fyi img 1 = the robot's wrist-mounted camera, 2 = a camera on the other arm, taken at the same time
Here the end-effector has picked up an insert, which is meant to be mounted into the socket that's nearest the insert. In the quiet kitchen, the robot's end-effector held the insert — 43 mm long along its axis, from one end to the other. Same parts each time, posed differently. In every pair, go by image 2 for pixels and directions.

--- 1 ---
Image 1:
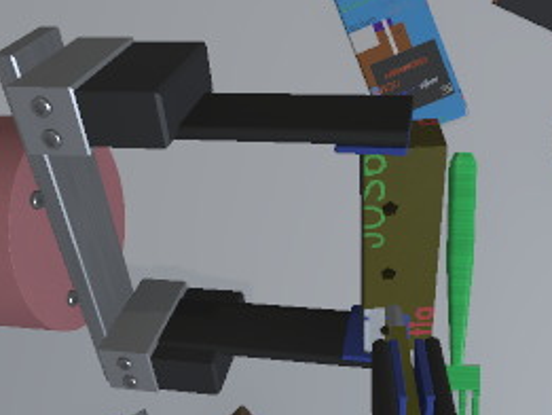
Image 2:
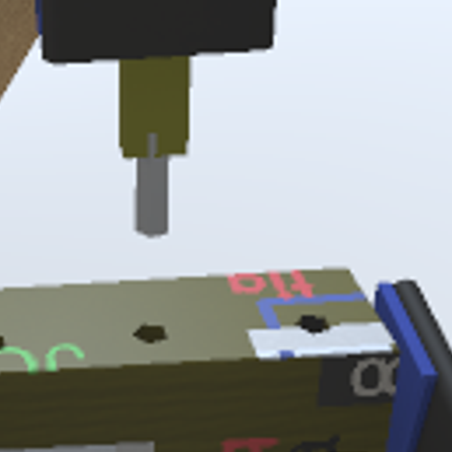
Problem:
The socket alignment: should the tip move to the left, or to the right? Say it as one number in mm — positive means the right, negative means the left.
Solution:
0.0

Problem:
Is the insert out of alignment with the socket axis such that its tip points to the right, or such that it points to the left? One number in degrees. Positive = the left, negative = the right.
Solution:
0.0
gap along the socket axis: 14.7 mm

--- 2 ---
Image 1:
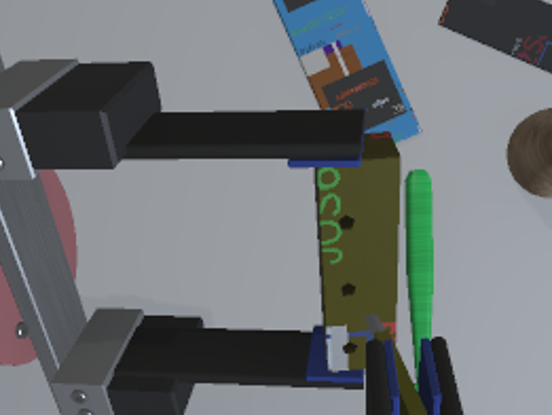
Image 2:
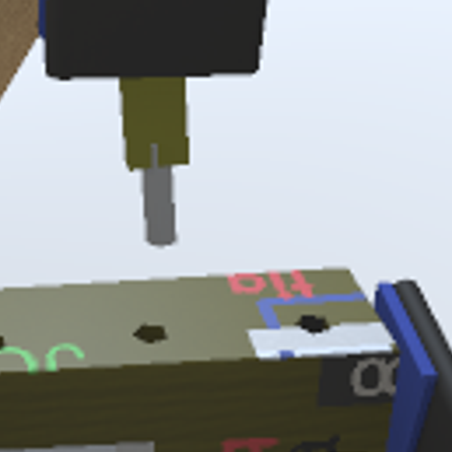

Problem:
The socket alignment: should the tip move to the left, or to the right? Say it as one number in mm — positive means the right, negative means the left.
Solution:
-1.2

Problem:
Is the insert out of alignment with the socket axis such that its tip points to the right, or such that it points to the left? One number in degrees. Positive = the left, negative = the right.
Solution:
-4.3
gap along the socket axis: 10.5 mm

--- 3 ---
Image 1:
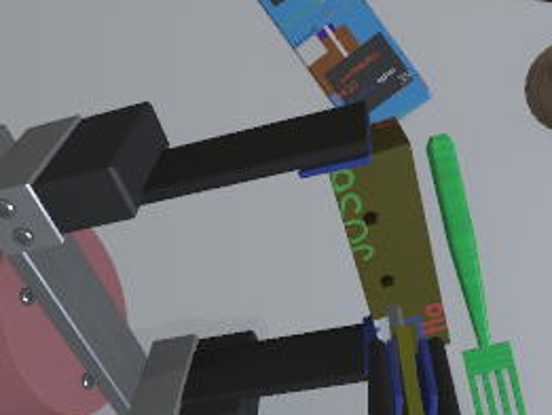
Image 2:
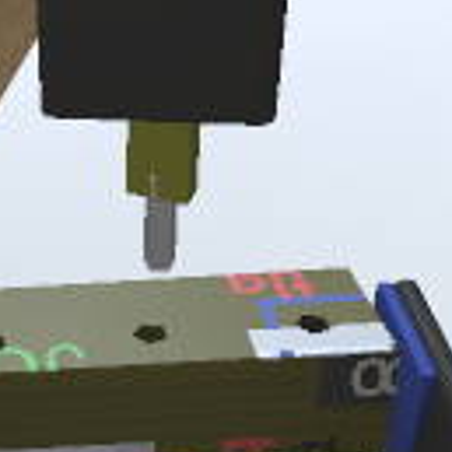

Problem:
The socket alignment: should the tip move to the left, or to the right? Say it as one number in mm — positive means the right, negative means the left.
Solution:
-0.9

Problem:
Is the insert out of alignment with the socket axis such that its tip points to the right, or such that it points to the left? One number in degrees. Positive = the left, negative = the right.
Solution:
0.6
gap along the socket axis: 10.5 mm

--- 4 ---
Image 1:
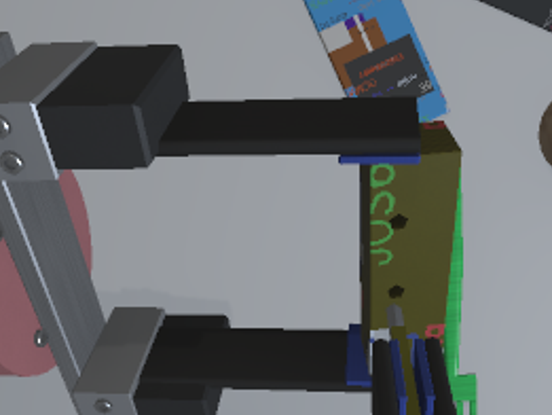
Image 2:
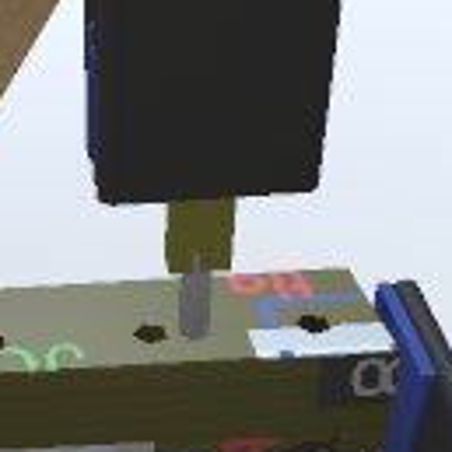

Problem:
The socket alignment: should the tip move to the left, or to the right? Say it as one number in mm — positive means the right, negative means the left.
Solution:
-5.3

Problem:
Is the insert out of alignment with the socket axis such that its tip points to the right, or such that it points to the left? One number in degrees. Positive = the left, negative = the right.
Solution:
0.6
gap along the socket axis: 0.3 mm

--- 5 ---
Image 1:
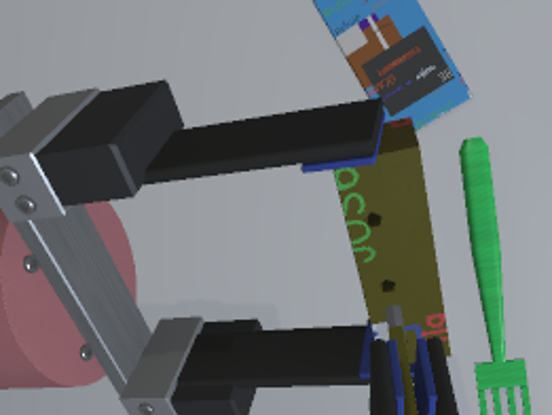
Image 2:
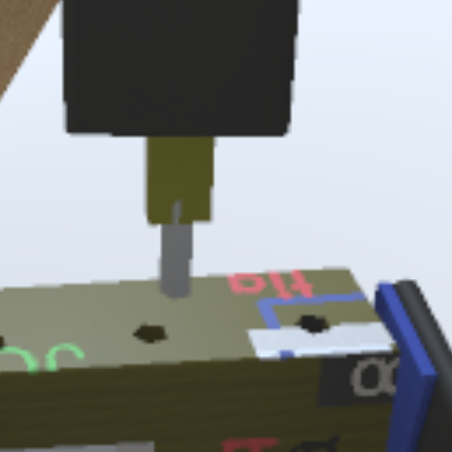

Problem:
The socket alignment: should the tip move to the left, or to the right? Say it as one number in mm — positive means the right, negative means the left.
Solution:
-3.0

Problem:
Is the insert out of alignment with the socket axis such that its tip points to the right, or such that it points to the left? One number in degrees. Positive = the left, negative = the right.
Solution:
0.0
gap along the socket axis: 5.7 mm
